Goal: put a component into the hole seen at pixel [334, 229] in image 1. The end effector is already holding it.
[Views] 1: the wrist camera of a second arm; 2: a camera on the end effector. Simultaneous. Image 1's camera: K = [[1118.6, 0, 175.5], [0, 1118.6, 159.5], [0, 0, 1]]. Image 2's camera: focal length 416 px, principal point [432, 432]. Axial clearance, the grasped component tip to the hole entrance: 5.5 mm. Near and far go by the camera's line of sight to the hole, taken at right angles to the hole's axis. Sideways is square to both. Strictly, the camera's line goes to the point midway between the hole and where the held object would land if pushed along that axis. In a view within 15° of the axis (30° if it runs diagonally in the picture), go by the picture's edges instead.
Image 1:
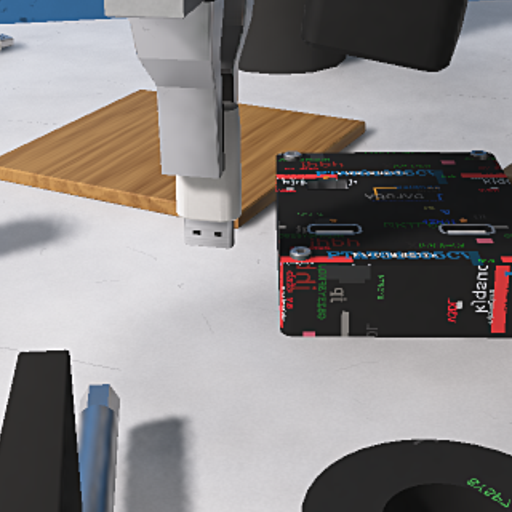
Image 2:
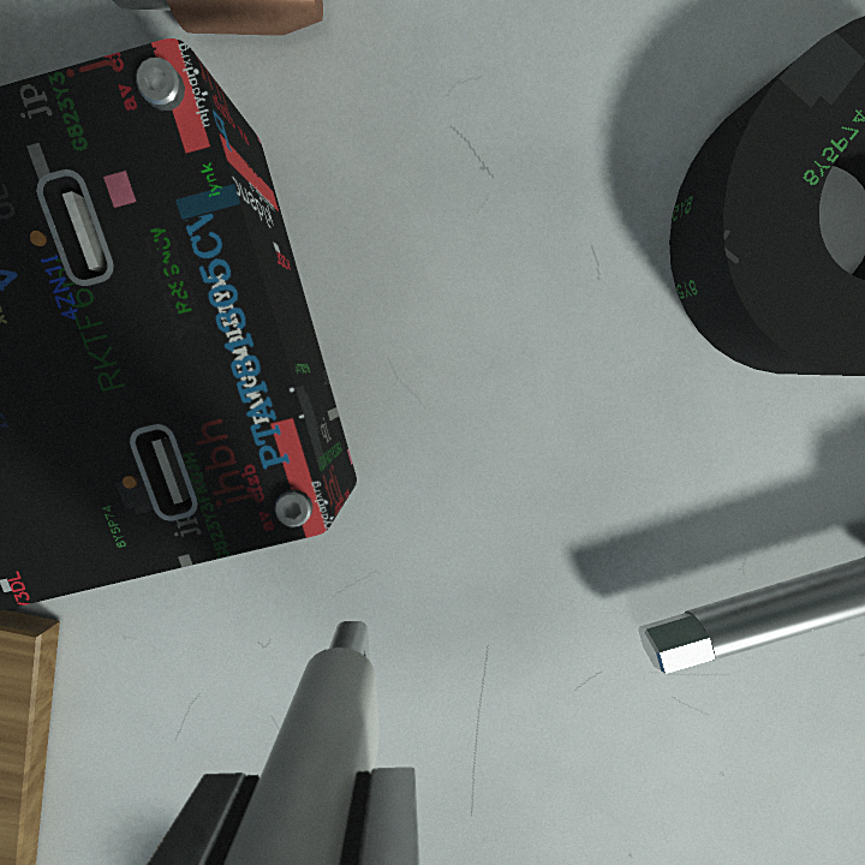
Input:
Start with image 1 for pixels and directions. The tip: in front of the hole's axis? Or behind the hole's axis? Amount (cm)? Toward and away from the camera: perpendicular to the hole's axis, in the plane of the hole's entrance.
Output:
2.3 cm in front

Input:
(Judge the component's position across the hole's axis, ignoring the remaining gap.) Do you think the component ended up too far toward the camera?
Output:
Yes

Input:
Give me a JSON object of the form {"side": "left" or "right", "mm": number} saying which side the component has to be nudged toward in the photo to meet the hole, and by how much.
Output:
{"side": "right", "mm": 34}

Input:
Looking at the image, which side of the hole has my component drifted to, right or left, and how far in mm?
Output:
Left, 34 mm

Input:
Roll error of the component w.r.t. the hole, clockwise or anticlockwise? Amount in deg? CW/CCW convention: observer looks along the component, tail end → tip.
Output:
12° clockwise

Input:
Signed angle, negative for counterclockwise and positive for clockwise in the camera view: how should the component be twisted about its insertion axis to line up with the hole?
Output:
-12°

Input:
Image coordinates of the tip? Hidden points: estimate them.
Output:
[209, 243]

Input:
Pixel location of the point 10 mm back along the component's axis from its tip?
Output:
[209, 208]

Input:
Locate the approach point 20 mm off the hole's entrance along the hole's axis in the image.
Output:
[335, 162]

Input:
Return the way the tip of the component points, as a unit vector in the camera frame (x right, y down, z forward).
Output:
[0.03, 0.94, 0.34]

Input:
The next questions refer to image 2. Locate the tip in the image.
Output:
[354, 658]

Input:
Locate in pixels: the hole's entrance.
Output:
[164, 473]

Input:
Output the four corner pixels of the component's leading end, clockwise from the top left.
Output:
[335, 620], [367, 619], [372, 695], [342, 696]

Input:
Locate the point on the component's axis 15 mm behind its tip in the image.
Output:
[331, 746]

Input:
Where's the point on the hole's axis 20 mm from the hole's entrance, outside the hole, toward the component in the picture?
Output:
[48, 520]

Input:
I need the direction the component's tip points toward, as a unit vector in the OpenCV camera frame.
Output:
[0.00, -0.16, 0.99]

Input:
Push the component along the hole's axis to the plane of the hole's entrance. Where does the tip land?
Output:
[360, 635]

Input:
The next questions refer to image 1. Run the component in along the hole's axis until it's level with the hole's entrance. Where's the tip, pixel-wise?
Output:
[210, 262]

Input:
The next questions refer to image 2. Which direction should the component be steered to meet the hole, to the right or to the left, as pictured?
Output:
It should be steered to the left.
